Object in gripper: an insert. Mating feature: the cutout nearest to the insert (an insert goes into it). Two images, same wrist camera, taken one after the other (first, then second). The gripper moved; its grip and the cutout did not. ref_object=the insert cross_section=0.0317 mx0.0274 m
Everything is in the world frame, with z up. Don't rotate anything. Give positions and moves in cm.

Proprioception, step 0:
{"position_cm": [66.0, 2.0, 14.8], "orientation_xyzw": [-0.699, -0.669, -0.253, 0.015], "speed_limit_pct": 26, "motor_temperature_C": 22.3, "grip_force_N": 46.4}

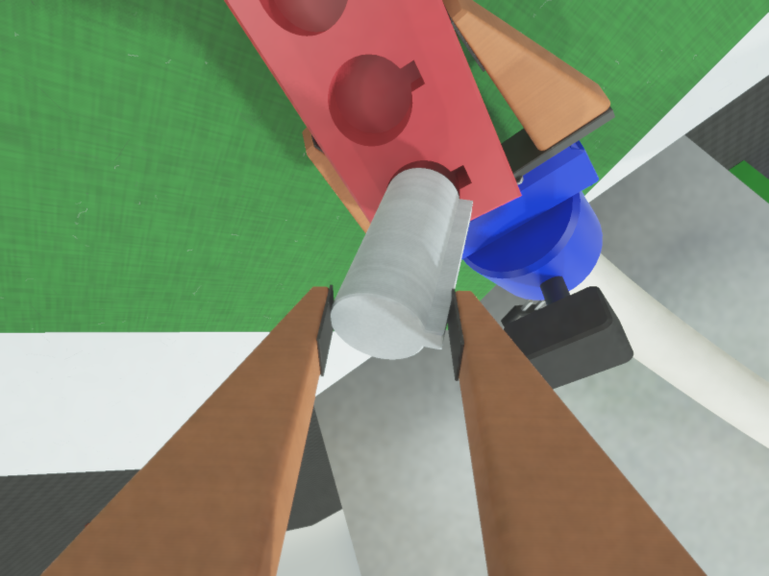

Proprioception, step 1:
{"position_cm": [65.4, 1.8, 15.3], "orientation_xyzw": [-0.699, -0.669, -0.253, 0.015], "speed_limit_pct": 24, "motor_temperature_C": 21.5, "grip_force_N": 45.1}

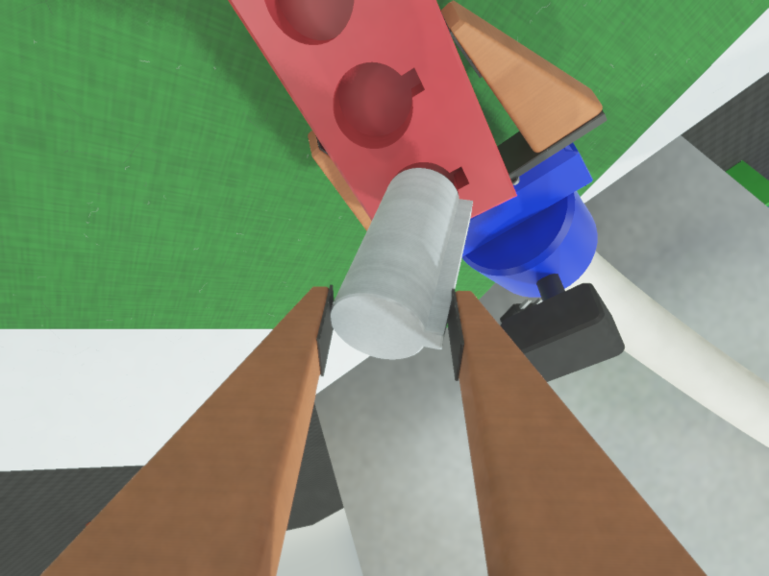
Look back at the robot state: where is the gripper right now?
[65.4, 1.8, 15.3]
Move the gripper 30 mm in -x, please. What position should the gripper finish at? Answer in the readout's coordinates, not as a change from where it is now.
[62.4, 1.8, 15.3]
